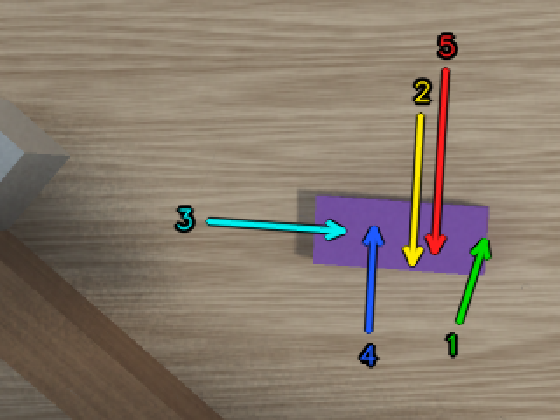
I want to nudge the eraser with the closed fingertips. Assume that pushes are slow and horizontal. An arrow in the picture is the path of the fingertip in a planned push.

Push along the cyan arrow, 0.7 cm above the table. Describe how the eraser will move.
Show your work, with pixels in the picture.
The push goes from [209, 221] to [342, 231].
In the picture, it goes mostly right.
The center of mass is at [402, 234].
The push's line passes through the center of mass.
Pushing right, through the center of mass, slides it with almost no turn.
Answer: It slides along with almost no turn.
